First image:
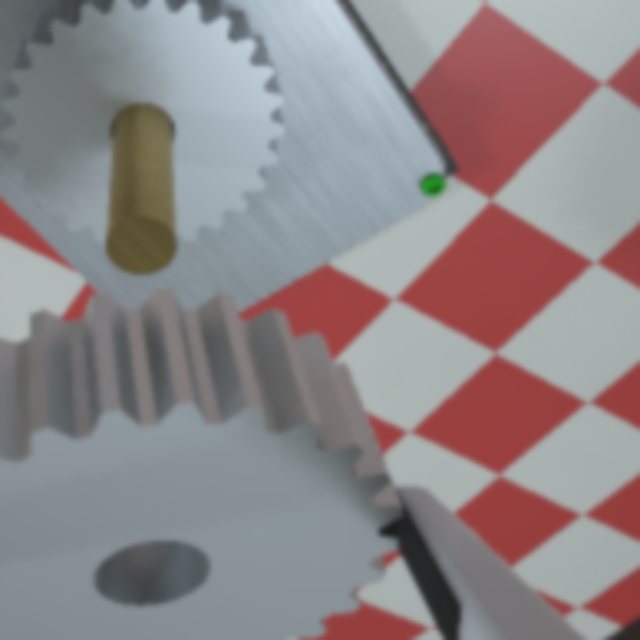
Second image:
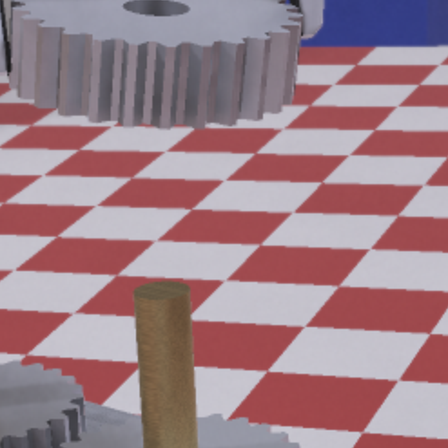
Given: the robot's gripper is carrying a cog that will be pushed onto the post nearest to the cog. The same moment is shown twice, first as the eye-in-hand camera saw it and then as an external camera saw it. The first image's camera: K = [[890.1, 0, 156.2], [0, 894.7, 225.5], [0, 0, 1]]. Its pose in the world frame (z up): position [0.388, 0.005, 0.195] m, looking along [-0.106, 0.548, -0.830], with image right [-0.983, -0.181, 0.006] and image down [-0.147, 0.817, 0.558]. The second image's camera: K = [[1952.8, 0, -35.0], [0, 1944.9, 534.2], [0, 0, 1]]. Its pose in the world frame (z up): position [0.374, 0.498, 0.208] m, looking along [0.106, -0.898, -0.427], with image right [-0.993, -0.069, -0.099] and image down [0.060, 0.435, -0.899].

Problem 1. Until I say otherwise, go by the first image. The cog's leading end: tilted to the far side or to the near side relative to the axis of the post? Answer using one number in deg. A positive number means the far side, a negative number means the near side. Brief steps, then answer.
Leading end at (137, 458)
10 mm back along its center line: (146, 527)
If it were straight, that would be at (136, 523)
The difference has a component of 4.2 px to the far side
At about 5.38 px/mm, that's 4.2 / 5.38 = 0.8 mm
Its rear end leans asin(0.8 / 10) = 5° that way, so its leading end points to the near side
=> -5
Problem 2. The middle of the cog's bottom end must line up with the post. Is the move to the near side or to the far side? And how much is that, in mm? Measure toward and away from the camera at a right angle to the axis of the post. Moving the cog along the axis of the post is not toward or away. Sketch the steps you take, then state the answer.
The first image: leading end at (137, 458), post at (141, 246)
The second image: leading end at (150, 85), post at (161, 290)
Let g be the gap along the axis, d the offset away from the first image's camera, and s the offset to the right in the first image
s ≈ 0.0 mm
In the first image it looks 27.3 mm out along the axis: 0.58 g + 0.82 d = 27.3
In the second image it looks 42.1 mm out along the axis: 0.95 g - 0.32 d + 0.05 s = 42.1
Solving: g = 44.8 mm, d = 1.6 mm
=> near side, 1.6 mm
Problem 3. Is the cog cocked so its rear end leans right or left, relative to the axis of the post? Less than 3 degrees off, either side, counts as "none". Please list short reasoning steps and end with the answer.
Leading end at (137, 458)
10 mm back along its center line: (146, 527)
If it were straight, that would be at (136, 523)
The difference has a component of 9.9 px right
At about 8.32 px/mm, that's 9.9 / 8.32 = 1.2 mm
Its rear end leans asin(1.2 / 10) = 7° that way, so its leading end points left
=> right
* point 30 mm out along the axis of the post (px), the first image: (139, 368)
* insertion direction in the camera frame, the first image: [-0.01, -0.56, 0.83]
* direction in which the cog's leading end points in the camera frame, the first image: [-0.12, -0.62, 0.78]
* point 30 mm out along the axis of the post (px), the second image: (153, 155)
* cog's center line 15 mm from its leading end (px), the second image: (155, 13)
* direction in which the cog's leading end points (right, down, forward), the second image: [-0.03, 0.87, 0.49]
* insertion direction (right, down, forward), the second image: [0.10, 0.90, 0.43]
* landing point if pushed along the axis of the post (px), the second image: (162, 292)
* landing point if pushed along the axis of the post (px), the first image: (140, 254)
